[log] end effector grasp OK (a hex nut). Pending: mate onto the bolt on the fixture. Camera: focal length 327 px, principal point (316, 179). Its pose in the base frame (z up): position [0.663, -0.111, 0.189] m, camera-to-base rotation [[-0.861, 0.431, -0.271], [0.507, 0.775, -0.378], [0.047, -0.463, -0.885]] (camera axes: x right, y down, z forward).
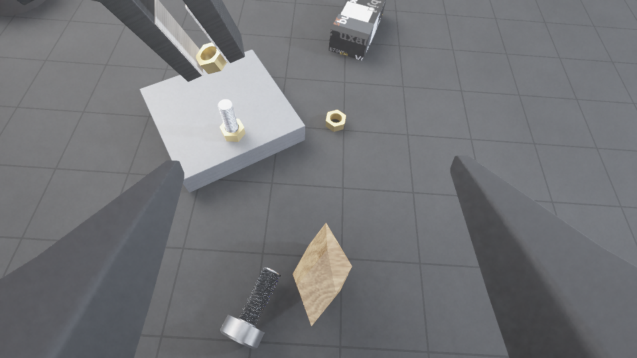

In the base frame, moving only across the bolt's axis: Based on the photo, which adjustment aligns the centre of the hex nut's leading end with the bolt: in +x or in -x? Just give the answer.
+x

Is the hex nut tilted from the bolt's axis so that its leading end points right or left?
right

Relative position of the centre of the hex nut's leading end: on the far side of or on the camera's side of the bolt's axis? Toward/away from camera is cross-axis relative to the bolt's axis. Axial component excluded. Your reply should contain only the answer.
far side

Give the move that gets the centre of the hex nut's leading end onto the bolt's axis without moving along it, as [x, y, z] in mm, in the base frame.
[1.9, 2.6, 0.0]

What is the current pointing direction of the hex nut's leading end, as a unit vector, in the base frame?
[-0.33, 0.12, -0.94]

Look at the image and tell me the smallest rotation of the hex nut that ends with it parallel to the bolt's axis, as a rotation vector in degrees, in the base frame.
[-7, -19, 0]

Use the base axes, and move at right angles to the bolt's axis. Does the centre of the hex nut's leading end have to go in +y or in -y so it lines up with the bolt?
+y
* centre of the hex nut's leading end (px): (216, 63)
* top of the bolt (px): (225, 104)
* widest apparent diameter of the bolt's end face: 14 px
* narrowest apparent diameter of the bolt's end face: 11 px
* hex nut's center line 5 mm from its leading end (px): (208, 53)
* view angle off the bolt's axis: 42°
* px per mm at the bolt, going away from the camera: 1.9
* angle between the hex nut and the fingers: 0°
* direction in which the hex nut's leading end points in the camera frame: [0.30, 0.38, 0.87]
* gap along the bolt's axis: 19.2 mm
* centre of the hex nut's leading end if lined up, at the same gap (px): (214, 69)
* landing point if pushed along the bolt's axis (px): (226, 98)
